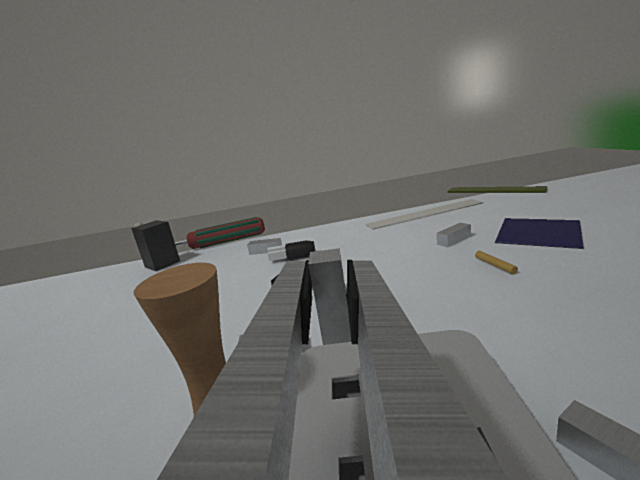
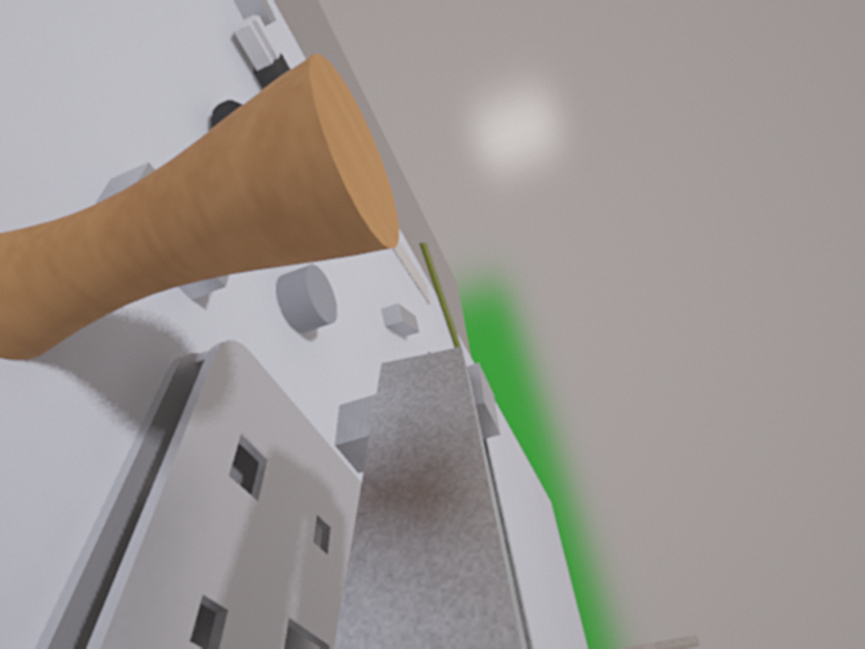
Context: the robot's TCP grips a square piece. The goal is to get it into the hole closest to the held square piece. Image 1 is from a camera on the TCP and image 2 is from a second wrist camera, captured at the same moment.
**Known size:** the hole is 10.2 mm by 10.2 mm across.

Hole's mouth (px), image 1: (345,386)
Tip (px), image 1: (337,334)
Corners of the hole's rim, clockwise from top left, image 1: (331,377), (358,374), (360,395), (332,398)
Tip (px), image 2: (348,439)
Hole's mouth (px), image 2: (250,467)
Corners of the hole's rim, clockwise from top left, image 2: (242,433), (269,459), (259,501), (230,475)
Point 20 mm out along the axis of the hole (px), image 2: (337,442)
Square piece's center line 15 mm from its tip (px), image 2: (418,418)
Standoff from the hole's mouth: 22 mm
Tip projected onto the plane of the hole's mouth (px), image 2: (250,467)
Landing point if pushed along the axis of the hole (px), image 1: (345,386)
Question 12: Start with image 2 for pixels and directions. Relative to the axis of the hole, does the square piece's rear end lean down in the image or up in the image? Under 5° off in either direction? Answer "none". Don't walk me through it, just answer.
none
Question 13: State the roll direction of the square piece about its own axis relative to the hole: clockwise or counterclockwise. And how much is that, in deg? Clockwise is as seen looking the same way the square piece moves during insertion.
0°
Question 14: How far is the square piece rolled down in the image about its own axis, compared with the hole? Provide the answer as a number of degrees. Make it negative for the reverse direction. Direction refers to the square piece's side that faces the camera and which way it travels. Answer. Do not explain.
0
